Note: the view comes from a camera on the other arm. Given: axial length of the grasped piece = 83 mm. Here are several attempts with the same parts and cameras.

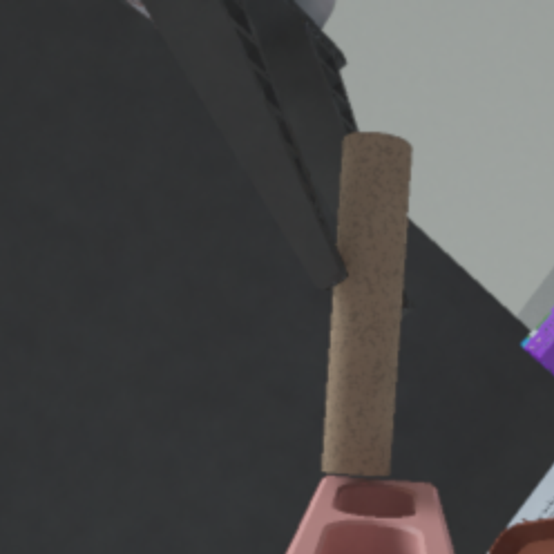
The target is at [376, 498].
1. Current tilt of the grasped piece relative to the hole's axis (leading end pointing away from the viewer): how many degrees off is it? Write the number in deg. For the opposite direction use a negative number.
-8
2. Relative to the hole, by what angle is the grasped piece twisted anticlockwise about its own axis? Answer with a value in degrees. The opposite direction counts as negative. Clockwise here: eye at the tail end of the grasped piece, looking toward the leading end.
1
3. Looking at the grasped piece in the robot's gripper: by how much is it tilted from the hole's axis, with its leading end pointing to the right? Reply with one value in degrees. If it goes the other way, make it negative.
0

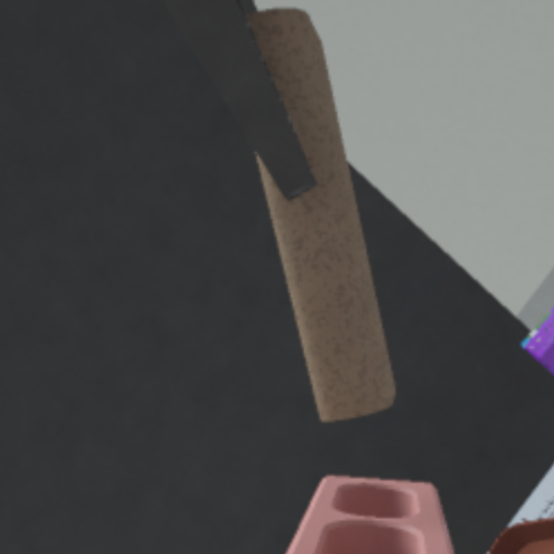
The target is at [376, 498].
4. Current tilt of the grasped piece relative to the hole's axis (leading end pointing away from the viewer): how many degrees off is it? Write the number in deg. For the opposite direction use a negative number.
3
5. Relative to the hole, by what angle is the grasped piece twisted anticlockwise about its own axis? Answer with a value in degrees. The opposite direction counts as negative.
-3
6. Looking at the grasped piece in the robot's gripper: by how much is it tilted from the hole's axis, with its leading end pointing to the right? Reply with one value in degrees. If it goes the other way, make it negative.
16

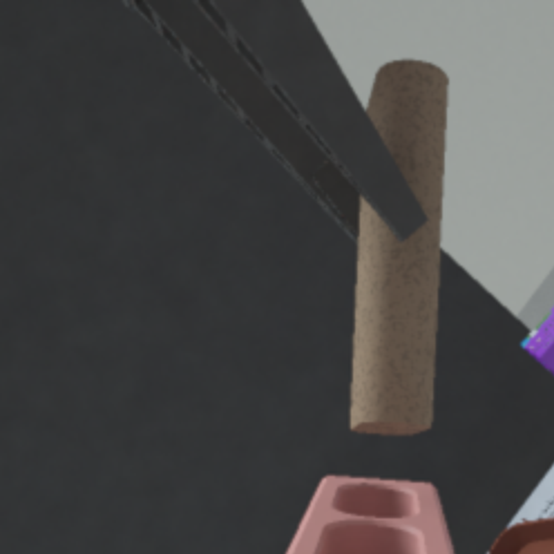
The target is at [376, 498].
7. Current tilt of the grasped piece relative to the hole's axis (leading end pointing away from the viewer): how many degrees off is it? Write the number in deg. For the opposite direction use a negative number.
-11
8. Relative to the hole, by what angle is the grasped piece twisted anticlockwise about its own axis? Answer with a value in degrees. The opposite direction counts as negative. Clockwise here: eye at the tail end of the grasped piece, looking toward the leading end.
8
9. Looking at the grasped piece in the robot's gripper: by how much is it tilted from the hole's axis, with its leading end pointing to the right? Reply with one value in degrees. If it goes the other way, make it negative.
1

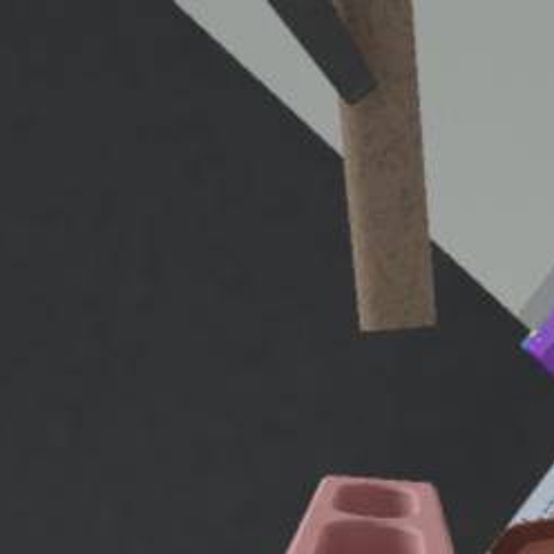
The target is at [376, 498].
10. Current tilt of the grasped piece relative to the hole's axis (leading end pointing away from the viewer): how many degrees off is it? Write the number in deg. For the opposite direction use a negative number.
2
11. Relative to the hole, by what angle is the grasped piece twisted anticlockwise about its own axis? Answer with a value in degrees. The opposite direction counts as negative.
-1
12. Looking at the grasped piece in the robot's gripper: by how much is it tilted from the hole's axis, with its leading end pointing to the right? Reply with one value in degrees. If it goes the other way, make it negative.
9

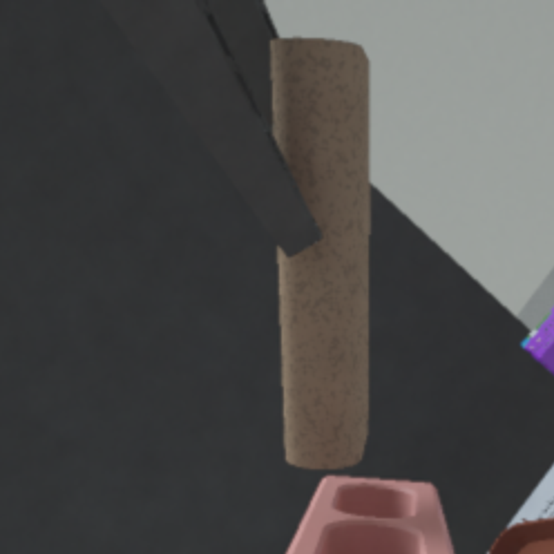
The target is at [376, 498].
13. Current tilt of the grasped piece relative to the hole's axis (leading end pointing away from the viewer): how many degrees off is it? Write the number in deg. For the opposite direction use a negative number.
10
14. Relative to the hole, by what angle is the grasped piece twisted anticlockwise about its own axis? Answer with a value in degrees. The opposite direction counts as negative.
-2
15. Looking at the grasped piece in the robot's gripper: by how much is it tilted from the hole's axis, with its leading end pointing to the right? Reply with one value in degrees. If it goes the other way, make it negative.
3

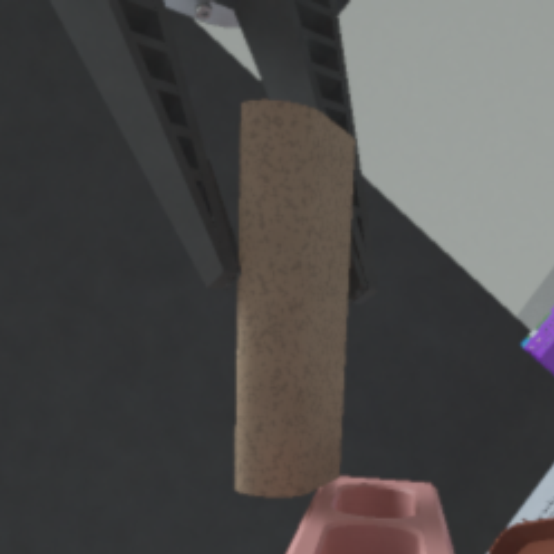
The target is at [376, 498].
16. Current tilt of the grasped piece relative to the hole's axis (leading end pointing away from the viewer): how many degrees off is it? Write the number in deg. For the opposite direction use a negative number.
0
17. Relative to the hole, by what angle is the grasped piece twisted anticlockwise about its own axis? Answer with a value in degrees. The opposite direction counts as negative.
-15
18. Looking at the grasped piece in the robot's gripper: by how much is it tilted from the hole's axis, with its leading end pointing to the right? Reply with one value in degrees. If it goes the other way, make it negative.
1

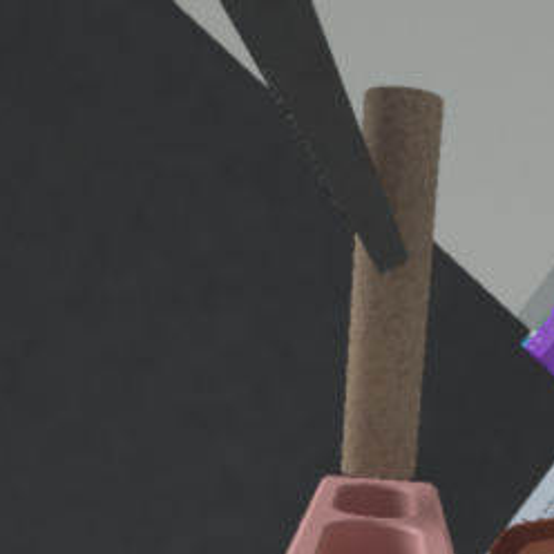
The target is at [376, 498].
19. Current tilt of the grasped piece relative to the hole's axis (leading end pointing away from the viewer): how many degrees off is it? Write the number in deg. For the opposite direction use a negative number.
0
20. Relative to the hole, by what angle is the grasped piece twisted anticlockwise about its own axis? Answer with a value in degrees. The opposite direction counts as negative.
0
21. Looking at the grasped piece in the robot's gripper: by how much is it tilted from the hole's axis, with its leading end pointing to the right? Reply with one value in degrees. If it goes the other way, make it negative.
0

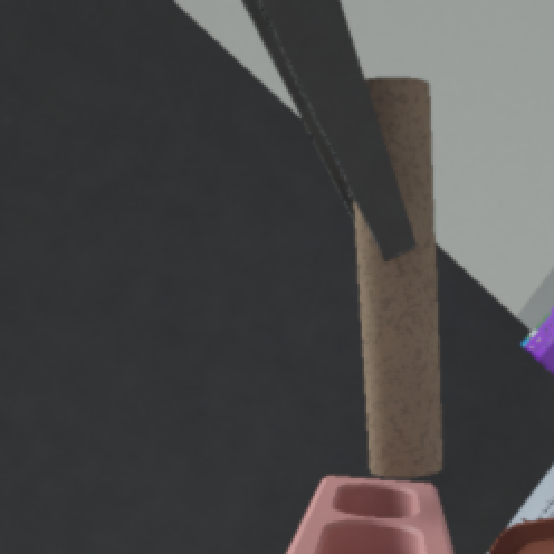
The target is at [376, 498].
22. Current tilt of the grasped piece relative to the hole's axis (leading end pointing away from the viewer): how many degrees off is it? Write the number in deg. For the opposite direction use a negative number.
4
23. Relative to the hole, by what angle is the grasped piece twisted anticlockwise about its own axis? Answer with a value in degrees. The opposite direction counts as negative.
1
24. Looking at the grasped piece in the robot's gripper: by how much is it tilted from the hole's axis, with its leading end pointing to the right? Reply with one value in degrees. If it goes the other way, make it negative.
7
